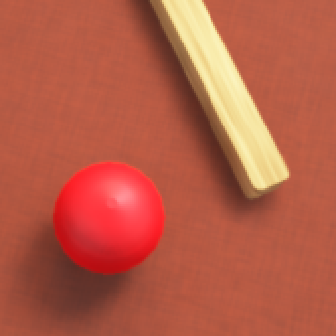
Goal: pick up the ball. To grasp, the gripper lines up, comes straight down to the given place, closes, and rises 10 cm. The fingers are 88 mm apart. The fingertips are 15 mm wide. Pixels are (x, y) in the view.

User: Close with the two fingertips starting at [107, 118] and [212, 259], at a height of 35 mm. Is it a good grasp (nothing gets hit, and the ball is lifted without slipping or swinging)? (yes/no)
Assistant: no
